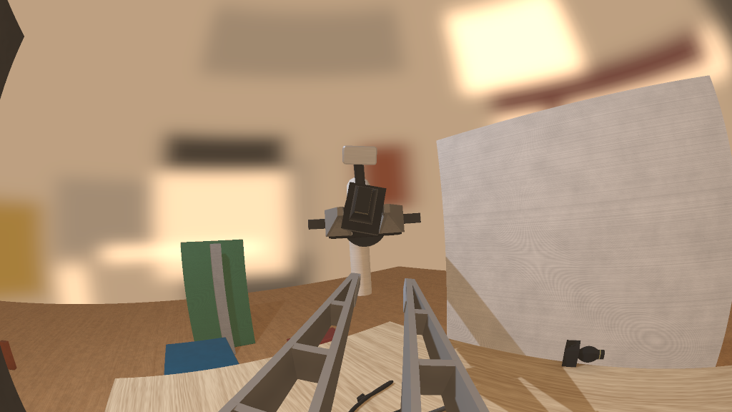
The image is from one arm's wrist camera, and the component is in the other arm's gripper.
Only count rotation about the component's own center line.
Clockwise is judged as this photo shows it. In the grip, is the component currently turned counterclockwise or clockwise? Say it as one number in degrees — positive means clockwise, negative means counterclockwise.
+13.7

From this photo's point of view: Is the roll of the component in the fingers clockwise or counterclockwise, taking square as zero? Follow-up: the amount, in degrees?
13.7° clockwise
